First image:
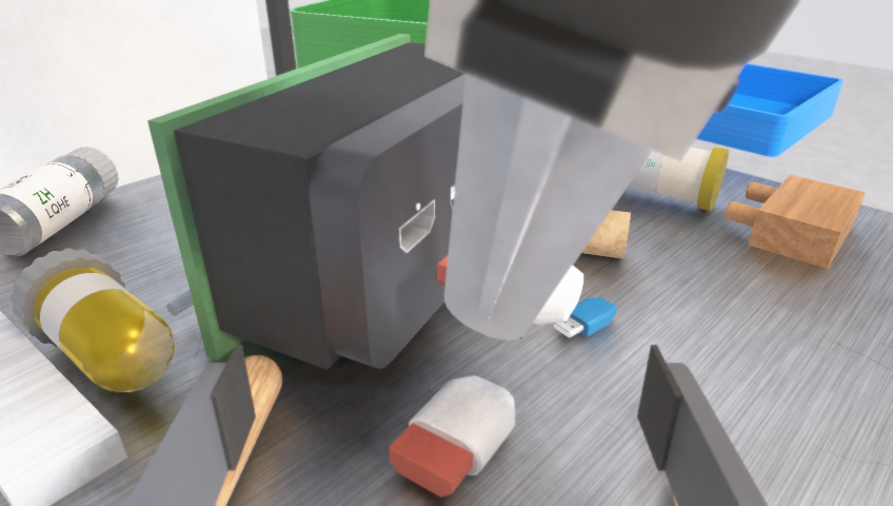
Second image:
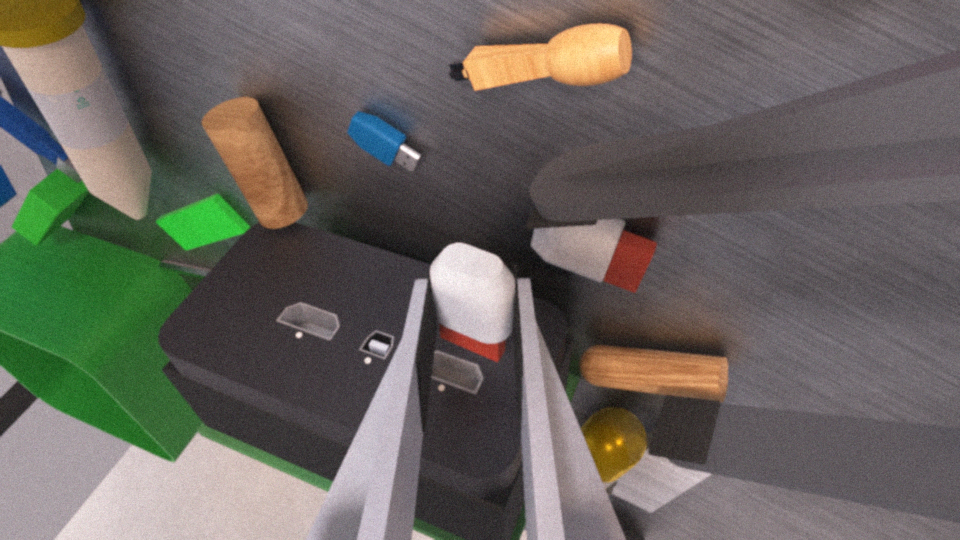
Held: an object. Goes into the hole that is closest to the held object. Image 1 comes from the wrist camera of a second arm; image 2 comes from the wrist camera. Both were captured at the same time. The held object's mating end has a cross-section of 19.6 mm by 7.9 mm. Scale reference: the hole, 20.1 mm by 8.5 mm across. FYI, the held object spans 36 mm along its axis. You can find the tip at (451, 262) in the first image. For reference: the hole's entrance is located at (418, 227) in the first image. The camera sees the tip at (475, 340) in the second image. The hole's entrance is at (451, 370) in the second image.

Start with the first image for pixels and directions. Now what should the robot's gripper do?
Roll the object 5° counterclockwise, as seen from its tail end. Shift the object 7.5 mm up in the image and 3.5 mm farther from the camera. Then guide it straight in.
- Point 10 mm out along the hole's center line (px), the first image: (447, 235)
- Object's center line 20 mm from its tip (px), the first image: (517, 281)
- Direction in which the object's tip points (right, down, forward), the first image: [-0.89, -0.25, 0.38]
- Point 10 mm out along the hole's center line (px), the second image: (448, 353)
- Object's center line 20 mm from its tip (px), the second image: (473, 299)
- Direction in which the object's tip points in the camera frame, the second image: [0.02, 0.66, 0.75]
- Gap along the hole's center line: 14.8 mm
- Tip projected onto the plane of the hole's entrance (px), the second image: (476, 366)
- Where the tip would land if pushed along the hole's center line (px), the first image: (406, 251)
